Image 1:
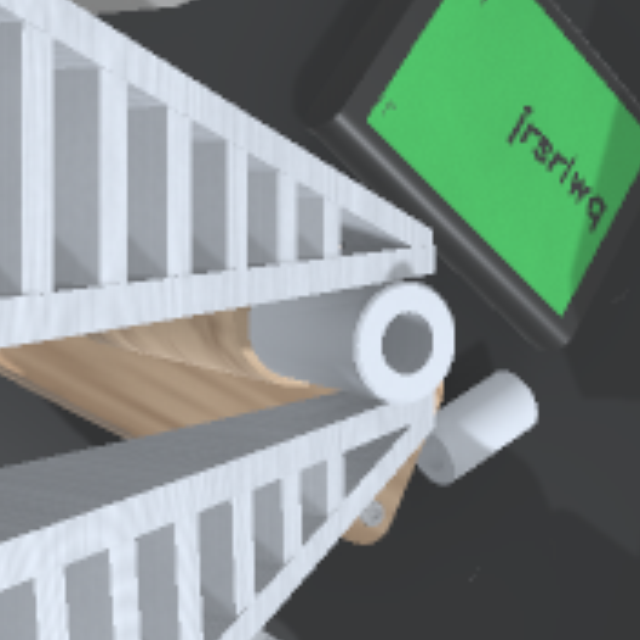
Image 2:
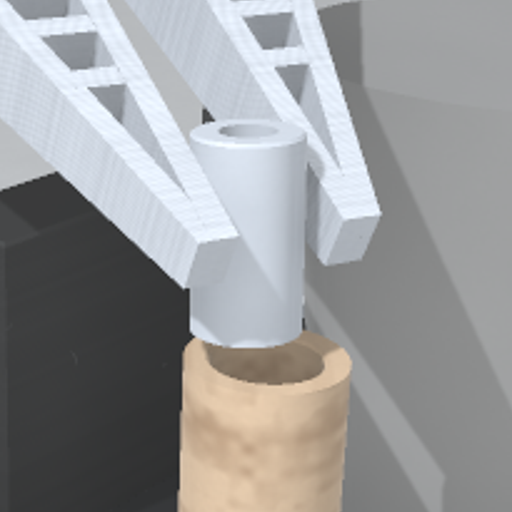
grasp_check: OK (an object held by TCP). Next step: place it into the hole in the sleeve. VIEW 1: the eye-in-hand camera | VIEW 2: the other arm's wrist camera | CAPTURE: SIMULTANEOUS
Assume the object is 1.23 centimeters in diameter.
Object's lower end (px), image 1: (296,323)
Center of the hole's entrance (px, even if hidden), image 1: (300,308)
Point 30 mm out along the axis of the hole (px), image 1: (469,330)
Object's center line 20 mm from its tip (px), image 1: (395,341)
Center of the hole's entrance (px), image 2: (266,357)
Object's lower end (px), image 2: (245,327)
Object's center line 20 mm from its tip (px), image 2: (247,151)
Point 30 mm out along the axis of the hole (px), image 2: (281,92)
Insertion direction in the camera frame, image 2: [0.01, 0.94, 0.35]
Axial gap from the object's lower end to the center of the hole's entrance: 2.8 mm
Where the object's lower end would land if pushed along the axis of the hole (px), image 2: (244,351)
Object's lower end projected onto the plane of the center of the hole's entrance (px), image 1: (282,321)

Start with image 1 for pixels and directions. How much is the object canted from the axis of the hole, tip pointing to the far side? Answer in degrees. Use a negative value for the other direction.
+3

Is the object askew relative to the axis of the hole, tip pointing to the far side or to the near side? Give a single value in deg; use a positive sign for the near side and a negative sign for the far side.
-3

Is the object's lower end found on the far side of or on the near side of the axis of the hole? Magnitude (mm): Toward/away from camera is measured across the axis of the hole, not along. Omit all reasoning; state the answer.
Near side, 2.2 mm

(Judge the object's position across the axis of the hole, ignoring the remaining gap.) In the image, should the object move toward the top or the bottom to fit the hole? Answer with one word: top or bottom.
top

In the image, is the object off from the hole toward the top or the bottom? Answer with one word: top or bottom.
bottom

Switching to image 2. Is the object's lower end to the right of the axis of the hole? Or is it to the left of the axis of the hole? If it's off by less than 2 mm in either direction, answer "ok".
Left

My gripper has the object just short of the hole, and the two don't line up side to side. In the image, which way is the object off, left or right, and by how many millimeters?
Left, 2.5 mm

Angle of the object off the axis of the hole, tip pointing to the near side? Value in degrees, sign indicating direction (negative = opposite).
+3

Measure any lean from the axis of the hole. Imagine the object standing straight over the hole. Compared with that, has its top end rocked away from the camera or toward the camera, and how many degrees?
Away from the camera, 3 degrees.
